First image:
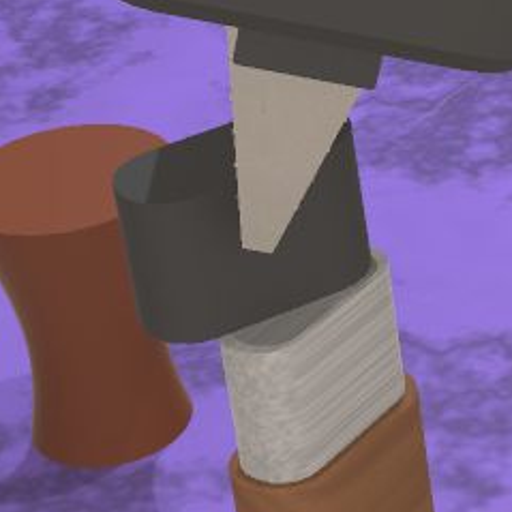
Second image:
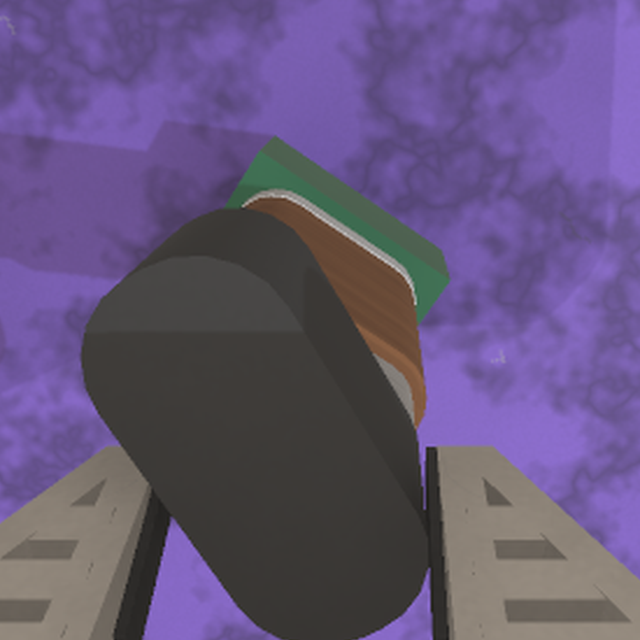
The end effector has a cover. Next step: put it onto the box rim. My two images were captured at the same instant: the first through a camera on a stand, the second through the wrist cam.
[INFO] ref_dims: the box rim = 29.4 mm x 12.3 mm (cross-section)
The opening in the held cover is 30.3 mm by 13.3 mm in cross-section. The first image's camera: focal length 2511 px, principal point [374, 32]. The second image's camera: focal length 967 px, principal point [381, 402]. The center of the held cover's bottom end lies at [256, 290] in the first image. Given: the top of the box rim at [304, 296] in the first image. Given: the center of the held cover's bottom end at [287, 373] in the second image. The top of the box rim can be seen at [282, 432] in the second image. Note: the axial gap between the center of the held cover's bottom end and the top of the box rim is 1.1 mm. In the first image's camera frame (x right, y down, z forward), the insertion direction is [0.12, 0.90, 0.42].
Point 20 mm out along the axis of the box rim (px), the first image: [284, 167]
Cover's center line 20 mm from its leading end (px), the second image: [264, 458]
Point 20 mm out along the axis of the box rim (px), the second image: [258, 529]
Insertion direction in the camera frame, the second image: [0.00, -0.36, 0.93]
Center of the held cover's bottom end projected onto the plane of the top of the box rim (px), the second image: [288, 370]
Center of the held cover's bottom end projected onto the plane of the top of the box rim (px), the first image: [257, 297]
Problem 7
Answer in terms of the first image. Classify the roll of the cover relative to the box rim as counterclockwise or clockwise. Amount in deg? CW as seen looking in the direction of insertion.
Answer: Clockwise, 26°
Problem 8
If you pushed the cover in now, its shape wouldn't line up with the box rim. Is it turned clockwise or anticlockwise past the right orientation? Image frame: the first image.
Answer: It's turned clockwise past it.
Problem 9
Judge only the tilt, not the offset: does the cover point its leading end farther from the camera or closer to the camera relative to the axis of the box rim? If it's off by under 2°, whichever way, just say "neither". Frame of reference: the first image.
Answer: neither
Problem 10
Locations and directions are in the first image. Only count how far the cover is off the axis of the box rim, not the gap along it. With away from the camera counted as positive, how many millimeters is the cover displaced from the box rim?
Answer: 1.8 mm
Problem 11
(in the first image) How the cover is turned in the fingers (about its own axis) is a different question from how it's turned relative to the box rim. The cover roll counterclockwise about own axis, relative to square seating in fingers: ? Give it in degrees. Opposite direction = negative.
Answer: 30
